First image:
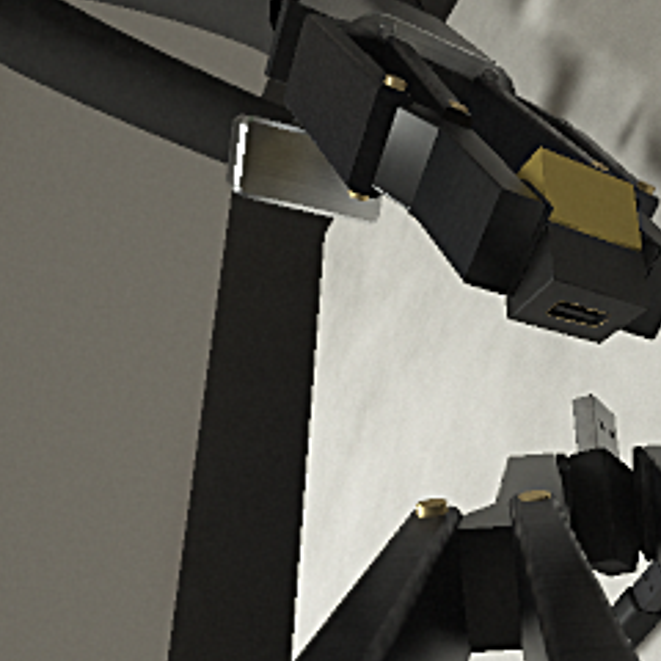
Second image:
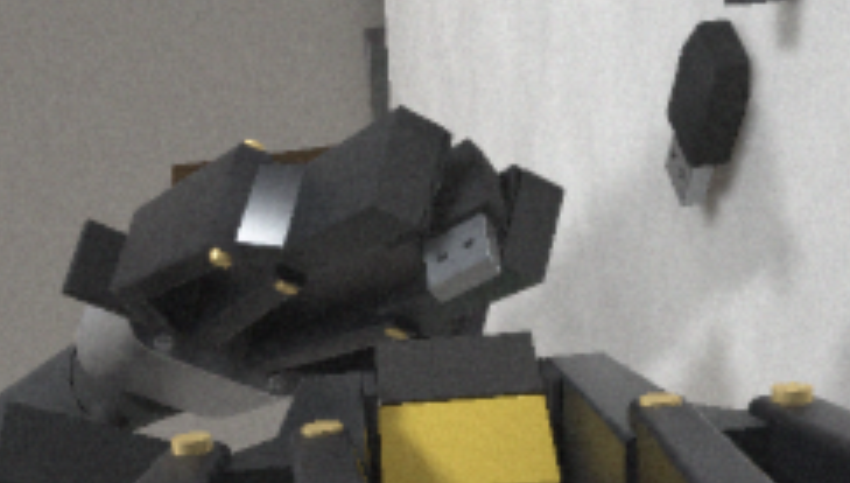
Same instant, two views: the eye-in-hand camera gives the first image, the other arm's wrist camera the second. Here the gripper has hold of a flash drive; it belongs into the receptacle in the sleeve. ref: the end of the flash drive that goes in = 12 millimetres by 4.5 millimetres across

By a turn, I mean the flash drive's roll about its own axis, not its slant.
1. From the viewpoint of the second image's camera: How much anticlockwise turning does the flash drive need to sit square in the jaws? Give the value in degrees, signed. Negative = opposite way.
26
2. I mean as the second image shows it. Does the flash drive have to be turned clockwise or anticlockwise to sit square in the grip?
Anticlockwise
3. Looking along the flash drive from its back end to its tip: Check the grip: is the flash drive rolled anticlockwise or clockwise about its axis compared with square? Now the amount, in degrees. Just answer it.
26 degrees anticlockwise
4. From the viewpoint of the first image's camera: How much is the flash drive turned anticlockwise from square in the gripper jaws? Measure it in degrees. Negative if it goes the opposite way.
26
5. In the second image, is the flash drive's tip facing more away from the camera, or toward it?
Toward
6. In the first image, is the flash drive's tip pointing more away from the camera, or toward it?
Away
